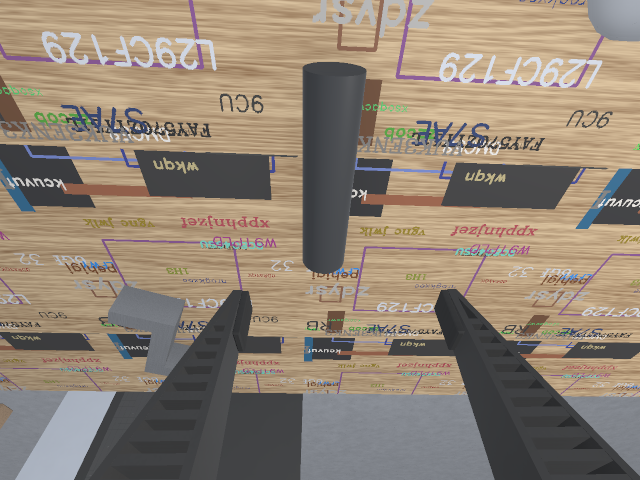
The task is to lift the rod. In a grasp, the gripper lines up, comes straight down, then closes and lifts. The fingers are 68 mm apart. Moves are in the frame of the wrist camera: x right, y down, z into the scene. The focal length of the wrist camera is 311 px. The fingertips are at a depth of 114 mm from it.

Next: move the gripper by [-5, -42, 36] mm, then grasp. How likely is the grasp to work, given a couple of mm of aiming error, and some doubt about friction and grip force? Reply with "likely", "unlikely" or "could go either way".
unlikely

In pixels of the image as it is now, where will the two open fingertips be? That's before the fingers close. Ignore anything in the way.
[256, 197] and [398, 197]

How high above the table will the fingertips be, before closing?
33 mm

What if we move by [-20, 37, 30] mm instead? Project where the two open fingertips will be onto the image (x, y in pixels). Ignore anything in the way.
[222, 366] and [369, 365]

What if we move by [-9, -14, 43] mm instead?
[252, 255] and [387, 255]
